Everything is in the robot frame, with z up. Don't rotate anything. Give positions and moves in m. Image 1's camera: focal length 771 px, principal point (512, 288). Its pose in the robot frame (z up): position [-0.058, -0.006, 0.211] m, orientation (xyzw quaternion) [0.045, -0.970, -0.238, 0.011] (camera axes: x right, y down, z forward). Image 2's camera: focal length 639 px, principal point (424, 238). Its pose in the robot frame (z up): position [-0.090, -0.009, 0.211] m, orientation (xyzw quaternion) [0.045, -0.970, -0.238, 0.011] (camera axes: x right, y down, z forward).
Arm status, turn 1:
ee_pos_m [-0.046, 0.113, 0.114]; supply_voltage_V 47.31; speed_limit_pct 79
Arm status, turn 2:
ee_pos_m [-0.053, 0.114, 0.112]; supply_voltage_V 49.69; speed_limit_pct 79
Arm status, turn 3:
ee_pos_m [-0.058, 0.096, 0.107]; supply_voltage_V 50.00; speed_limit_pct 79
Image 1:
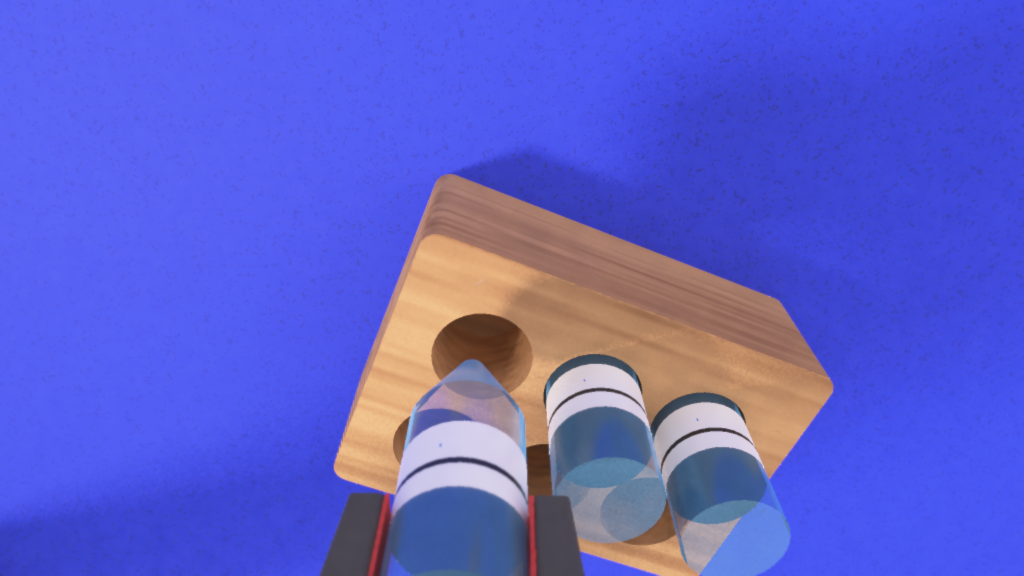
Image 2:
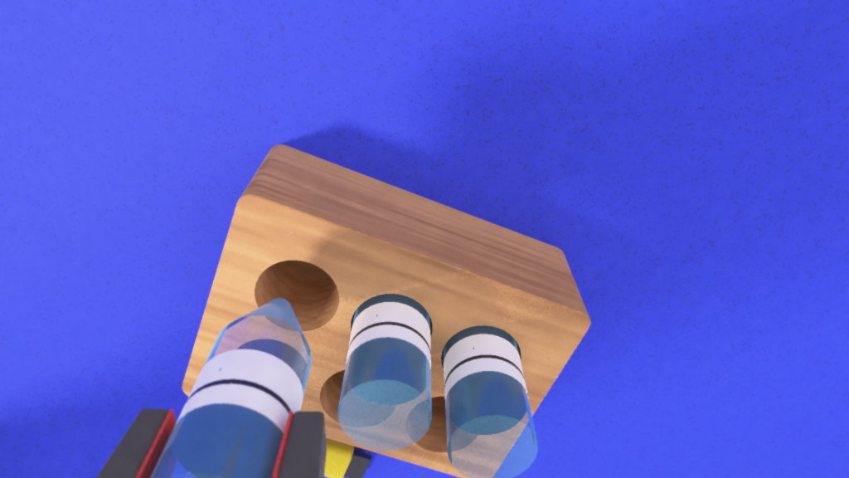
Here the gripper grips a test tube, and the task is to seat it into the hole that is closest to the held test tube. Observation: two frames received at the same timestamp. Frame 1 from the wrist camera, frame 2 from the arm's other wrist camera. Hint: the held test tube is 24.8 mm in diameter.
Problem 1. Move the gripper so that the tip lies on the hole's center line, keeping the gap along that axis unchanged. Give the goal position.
[-0.060, 0.101, 0.107]
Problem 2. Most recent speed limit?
79%
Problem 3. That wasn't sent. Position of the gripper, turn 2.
[-0.053, 0.114, 0.112]
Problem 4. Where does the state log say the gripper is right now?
[-0.058, 0.096, 0.107]
